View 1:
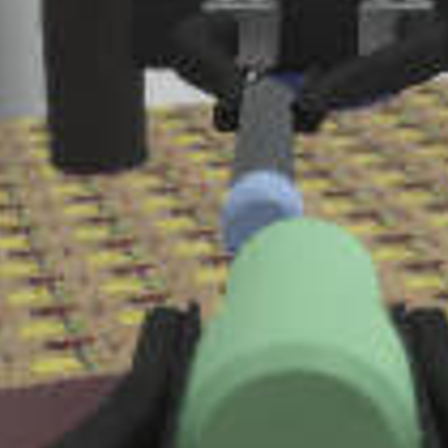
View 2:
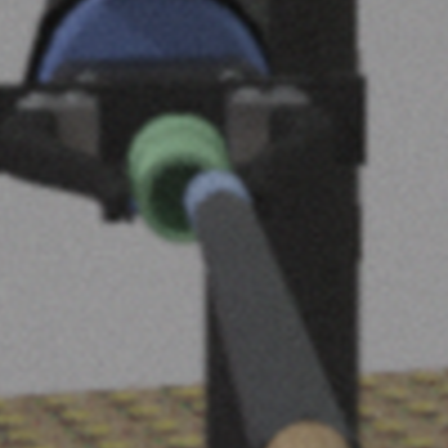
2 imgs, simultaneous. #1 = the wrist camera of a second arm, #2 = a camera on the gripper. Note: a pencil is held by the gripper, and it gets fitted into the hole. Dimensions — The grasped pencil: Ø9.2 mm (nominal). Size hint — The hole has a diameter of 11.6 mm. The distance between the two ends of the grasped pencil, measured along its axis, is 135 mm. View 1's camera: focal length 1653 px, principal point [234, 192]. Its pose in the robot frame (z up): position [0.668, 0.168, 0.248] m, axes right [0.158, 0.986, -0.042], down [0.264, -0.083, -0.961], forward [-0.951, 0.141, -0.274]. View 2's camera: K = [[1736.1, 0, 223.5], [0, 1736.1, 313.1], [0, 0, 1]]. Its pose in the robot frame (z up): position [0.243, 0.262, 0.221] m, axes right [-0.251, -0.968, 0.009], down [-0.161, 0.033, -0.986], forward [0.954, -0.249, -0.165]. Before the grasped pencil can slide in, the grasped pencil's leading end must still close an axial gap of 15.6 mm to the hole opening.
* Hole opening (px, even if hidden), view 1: [303, 292]
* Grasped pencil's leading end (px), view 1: [262, 231]
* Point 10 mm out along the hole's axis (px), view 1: [304, 264]
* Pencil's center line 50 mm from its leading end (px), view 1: [265, 160]
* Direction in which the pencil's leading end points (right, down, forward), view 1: [-0.02, 0.17, -0.98]
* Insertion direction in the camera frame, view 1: [-0.05, 0.23, -0.97]
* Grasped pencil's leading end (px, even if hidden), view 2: [215, 199]
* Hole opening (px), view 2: [184, 198]
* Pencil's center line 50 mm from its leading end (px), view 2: [243, 279]
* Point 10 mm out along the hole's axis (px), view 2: [185, 207]
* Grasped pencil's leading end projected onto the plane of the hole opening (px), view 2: [211, 184]
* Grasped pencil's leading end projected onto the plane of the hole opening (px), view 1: [257, 271]
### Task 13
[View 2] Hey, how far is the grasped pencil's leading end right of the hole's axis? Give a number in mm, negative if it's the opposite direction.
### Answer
4.5
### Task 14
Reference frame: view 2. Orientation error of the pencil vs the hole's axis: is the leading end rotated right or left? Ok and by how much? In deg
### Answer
Left, 2 degrees
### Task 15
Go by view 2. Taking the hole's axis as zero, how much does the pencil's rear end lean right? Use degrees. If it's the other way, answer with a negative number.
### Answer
2
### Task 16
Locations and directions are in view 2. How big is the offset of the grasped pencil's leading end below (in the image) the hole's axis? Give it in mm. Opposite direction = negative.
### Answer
-2.2
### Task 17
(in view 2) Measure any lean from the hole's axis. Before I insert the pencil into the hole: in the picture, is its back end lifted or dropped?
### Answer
Dropped
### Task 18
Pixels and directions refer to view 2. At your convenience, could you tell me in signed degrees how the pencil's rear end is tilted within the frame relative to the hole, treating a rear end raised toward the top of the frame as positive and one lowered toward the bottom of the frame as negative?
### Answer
-3°
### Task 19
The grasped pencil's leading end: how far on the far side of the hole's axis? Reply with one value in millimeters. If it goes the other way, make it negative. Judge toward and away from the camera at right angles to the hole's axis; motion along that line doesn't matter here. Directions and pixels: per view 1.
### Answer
-1.7
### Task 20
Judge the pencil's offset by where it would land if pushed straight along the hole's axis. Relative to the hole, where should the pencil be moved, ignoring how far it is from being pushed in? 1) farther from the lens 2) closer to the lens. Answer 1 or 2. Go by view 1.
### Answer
1
